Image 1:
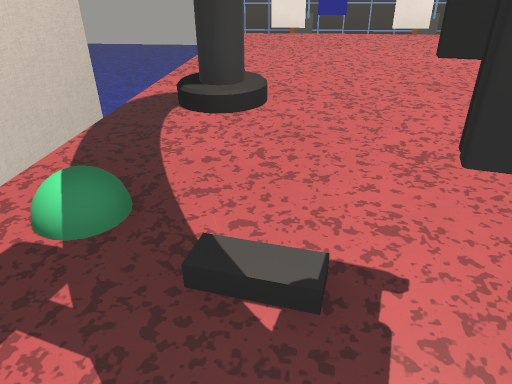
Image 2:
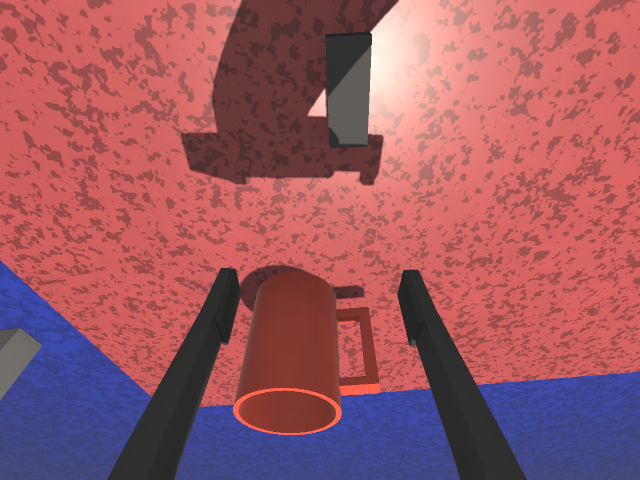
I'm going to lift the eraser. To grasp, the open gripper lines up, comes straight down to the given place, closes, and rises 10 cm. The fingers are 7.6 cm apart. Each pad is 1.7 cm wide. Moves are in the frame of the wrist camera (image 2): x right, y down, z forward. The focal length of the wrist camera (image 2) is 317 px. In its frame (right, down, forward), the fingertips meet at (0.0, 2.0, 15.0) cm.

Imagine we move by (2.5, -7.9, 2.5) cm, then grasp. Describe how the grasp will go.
The fingers miss it, and close on air.

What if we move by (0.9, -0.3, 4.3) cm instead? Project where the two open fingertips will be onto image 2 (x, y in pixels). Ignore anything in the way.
(271, 267) and (396, 268)

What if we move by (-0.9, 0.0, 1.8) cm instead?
(230, 276) and (374, 278)

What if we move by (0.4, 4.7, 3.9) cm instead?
(262, 351) and (390, 352)
